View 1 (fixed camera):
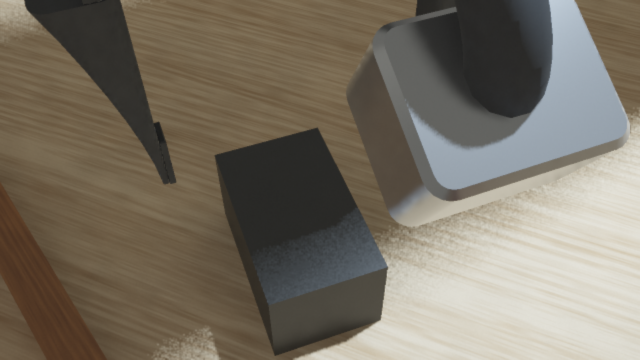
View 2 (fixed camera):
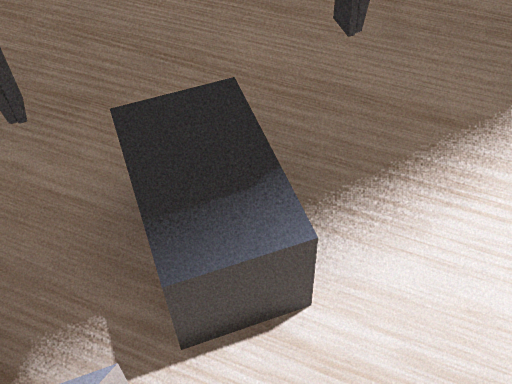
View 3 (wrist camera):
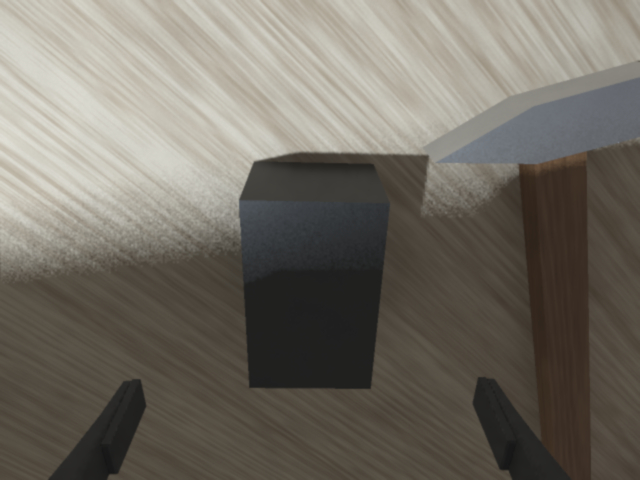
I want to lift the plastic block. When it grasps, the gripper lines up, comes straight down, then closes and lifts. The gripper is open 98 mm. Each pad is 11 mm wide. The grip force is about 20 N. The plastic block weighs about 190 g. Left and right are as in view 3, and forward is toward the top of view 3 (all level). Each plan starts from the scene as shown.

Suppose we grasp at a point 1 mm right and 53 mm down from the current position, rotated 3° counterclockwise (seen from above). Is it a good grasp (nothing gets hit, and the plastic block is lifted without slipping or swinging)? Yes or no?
Yes

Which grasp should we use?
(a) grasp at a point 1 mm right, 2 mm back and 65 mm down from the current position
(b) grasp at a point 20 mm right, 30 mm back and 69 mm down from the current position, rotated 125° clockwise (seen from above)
(a)

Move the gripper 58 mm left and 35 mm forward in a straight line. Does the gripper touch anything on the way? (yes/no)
no

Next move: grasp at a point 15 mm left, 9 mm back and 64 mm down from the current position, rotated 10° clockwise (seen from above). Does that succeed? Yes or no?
Yes

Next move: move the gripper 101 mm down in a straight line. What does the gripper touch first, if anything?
The table

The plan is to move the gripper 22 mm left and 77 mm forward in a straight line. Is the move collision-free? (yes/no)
yes

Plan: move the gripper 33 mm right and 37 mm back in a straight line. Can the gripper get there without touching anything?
Yes.

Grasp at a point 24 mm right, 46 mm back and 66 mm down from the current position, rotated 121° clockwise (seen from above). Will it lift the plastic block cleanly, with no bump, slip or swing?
No

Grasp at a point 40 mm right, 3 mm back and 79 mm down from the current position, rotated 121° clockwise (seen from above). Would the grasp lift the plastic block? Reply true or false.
false

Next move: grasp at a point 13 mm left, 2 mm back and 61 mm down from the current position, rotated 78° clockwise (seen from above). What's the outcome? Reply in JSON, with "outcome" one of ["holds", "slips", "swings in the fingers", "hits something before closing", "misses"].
{"outcome": "holds"}

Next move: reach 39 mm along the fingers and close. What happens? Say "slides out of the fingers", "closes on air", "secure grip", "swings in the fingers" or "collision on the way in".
closes on air

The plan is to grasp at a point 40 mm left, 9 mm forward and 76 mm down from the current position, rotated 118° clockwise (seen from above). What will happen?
It slips out as the fingers close.

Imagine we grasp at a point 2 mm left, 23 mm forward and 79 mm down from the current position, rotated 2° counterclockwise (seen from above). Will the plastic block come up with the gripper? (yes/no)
yes

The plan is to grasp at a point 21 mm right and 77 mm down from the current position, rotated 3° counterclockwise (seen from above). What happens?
It's held firmly, and lifts cleanly.
